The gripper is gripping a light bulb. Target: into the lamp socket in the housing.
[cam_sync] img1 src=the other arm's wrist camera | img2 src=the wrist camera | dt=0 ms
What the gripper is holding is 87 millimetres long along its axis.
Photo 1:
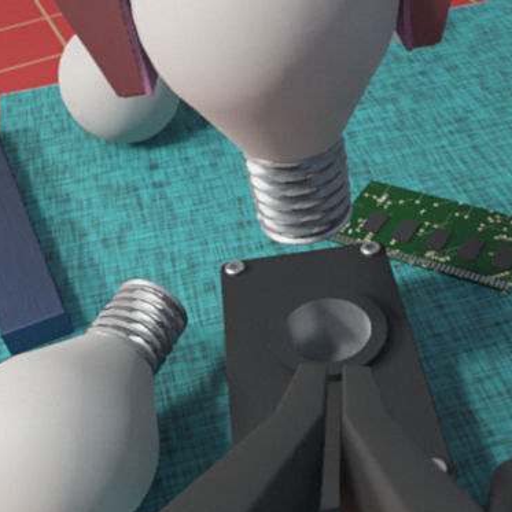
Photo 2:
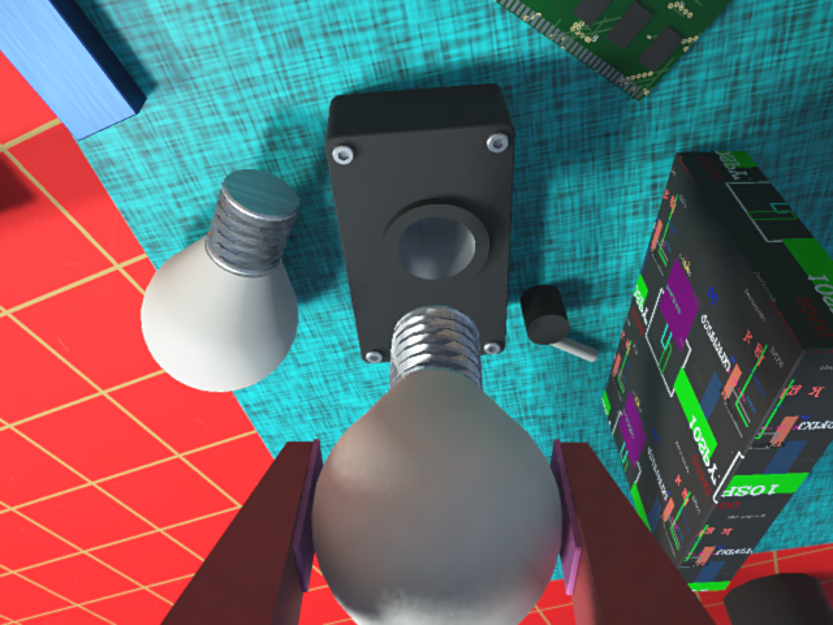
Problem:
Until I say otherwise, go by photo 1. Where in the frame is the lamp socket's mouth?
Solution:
(327, 329)
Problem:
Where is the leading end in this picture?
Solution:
(306, 217)
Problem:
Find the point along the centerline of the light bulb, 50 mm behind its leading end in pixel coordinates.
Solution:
(273, 36)
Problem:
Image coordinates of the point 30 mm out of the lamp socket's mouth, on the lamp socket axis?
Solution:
(320, 255)
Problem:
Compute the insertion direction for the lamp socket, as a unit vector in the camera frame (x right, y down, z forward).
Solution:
[0.06, 0.69, 0.72]
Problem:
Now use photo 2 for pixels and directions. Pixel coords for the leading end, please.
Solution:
(435, 335)
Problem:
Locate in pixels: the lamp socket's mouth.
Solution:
(435, 249)
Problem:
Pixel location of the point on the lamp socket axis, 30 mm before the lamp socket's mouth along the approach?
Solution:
(442, 308)
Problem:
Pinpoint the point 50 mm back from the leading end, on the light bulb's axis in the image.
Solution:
(436, 481)
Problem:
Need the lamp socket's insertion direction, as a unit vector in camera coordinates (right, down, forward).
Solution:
[-0.04, -0.68, 0.73]
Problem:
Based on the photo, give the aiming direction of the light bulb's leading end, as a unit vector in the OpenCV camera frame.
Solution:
[0.02, -0.67, 0.74]
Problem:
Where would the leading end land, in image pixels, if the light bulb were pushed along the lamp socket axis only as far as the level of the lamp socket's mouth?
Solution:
(427, 246)
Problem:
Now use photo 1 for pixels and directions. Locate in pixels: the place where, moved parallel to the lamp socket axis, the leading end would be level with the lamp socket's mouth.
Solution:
(317, 326)
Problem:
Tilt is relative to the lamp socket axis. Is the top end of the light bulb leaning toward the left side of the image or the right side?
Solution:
Left side
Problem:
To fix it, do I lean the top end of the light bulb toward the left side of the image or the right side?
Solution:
Right side
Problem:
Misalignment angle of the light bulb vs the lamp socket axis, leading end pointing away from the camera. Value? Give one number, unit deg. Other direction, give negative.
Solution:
-1.0
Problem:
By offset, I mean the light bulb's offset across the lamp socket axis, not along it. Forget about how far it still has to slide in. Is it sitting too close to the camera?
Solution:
No
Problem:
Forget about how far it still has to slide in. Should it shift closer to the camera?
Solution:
Yes
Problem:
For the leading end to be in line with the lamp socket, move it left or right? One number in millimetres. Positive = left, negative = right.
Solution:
-2.9
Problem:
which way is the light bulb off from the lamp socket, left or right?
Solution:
left
